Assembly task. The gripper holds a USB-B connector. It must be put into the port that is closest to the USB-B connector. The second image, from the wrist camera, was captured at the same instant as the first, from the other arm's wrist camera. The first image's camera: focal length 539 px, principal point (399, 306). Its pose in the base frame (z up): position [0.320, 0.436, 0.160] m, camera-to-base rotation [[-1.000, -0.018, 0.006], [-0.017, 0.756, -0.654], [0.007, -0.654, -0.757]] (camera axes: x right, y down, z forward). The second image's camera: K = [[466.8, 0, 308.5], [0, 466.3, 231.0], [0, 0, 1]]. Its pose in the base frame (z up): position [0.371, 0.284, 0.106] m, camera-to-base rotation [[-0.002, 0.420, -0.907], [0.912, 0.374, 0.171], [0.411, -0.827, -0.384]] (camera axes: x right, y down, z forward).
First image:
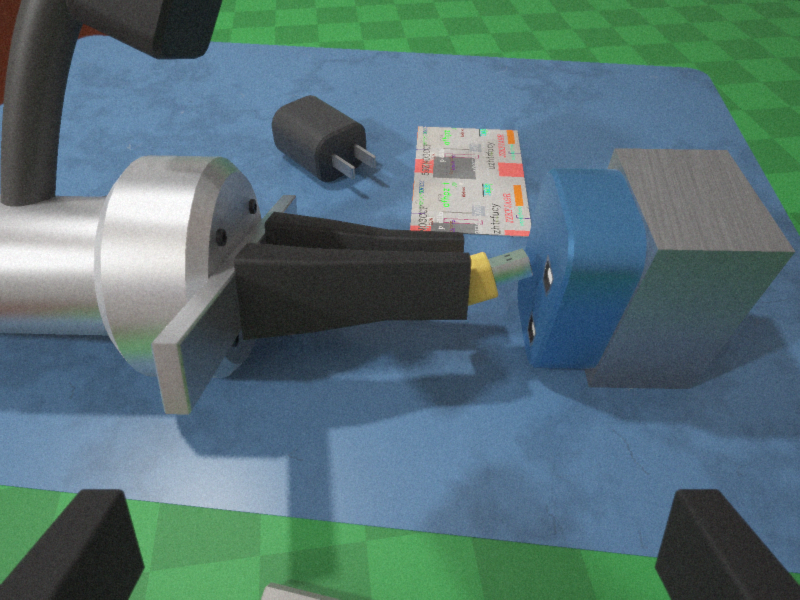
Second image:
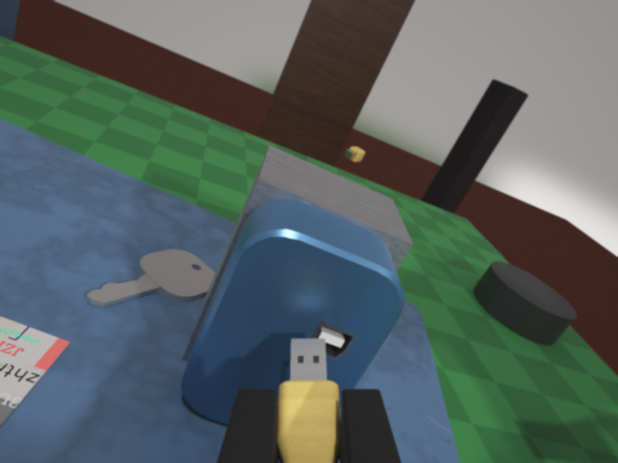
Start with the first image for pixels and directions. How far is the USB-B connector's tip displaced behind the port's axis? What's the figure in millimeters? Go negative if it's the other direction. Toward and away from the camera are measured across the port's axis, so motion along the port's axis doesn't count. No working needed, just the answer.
4.5
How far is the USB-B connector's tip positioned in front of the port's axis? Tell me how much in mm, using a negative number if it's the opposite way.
-4.5
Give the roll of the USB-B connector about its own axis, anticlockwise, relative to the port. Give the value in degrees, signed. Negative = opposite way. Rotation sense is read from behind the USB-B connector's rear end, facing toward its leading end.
24
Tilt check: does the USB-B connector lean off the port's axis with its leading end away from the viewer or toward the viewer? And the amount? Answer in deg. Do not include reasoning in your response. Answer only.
Toward, 7°
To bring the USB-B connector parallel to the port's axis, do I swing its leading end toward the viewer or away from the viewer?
Away
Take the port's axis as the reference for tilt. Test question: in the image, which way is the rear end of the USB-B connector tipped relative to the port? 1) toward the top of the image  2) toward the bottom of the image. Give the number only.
2
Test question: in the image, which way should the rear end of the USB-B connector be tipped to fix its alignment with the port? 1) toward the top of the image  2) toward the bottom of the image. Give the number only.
1
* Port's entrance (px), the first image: (547, 277)
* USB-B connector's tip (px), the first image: (528, 262)
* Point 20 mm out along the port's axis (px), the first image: (482, 276)
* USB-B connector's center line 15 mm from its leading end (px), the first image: (482, 276)
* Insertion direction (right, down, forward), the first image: [1.00, 0.02, -0.01]
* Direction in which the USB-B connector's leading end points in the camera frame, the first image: [0.95, -0.29, -0.14]
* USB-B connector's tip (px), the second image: (308, 346)
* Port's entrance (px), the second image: (331, 342)
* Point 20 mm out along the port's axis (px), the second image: (335, 401)
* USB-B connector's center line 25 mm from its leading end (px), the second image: (309, 454)
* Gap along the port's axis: 5.0 mm
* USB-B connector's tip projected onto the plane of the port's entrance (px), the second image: (308, 333)
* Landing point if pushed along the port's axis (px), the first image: (544, 262)
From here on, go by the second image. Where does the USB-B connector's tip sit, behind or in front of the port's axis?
In front
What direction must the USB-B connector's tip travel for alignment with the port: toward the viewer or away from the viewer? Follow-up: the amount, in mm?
Away, 3.0 mm
